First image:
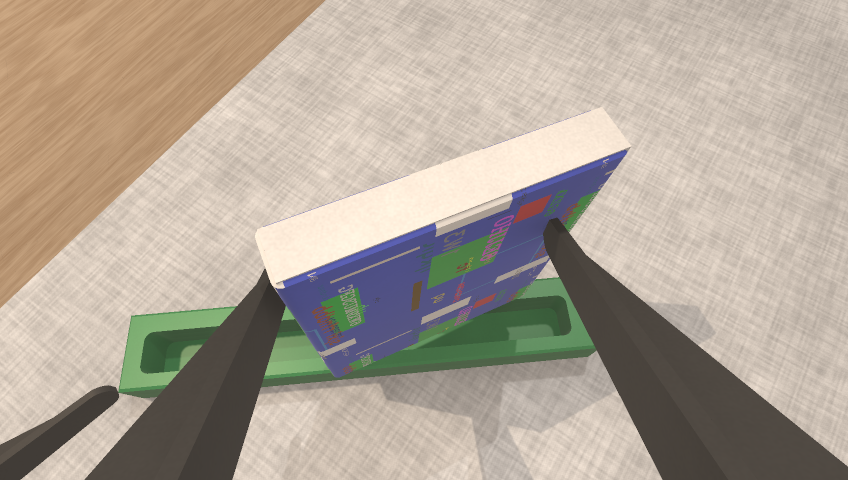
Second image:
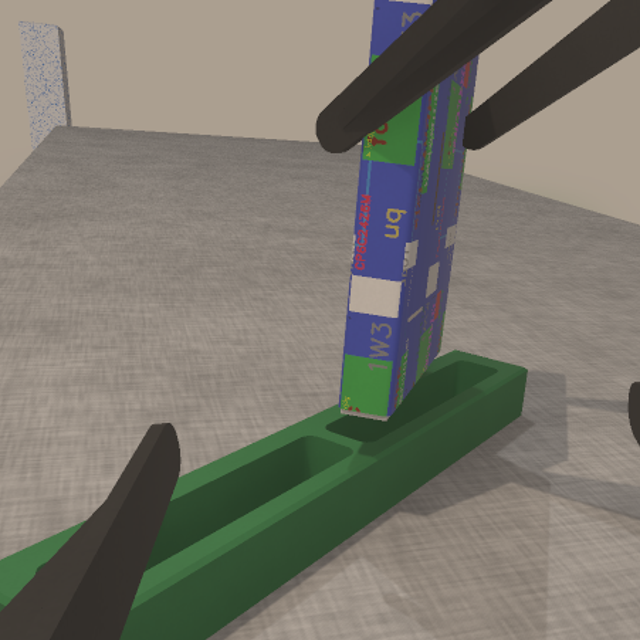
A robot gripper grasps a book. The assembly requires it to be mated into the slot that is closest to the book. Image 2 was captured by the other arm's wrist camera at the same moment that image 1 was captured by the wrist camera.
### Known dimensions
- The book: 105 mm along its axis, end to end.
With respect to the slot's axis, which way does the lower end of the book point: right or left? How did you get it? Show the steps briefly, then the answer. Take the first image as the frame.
Lower end at [427, 319]
50 mm back along its center line: [436, 276]
If it were straight, that would be at [424, 277]
The difference has a component of 12.3 px right
At about 3.11 px/mm, that's 12.3 / 3.11 = 4.0 mm
Its back end leans asin(4.0 / 50) = 5° that way, so its lower end points left
=> Left

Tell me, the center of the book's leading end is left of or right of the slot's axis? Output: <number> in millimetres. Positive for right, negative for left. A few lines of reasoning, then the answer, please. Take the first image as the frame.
Lower end at [427, 319], slot at [466, 323]
Gap along the axis ≈ 10.5 mm
Pushed straight in, it lands at [428, 326]
Its miss has a component of 38.4 px left
Scale that way ≈ 2.3 px/mm
Offset = 38.4 / 2.3 = 16.7 mm
=> -16.7

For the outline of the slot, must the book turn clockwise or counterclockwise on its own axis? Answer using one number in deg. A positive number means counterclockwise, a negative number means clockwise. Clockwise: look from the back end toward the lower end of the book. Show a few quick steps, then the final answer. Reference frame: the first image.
Across its lower end, its midline runs from [329, 362] to [516, 281]
Matched to the slot, that would run from [323, 326] to [528, 312]
So it's rolled about 20° counterclockwise
=> -20

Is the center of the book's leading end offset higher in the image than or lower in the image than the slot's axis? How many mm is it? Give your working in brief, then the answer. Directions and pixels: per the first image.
Lower end at [427, 319], slot at [466, 323]
Gap along the axis ≈ 10.5 mm
Pushed straight in, it lands at [428, 326]
Its miss has a component of 2.4 px down in the image
Scale that way ≈ 2.25 px/mm
Offset = 2.4 / 2.25 = 1.1 mm
=> 1.1 mm lower

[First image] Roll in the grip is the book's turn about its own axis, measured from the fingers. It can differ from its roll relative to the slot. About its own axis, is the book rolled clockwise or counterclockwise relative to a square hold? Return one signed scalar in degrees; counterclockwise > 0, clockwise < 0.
20

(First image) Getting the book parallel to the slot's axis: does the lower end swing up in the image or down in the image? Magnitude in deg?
1 degree up
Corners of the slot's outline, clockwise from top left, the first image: [363, 312], [564, 294], [573, 334], [364, 353]
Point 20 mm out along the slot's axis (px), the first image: [469, 310]
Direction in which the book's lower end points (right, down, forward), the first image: [-0.06, 0.42, 0.90]
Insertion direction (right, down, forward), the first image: [0.02, 0.41, 0.91]
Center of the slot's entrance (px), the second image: [421, 395]
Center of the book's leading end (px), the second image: [396, 378]
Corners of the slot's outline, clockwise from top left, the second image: [320, 428], [460, 359], [501, 370], [369, 444]
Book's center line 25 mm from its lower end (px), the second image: [405, 301]
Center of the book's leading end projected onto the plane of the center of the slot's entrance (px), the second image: [394, 408]

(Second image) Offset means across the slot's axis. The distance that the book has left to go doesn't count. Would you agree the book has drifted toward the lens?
Yes

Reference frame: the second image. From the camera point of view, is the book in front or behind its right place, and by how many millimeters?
In front, 14.3 mm
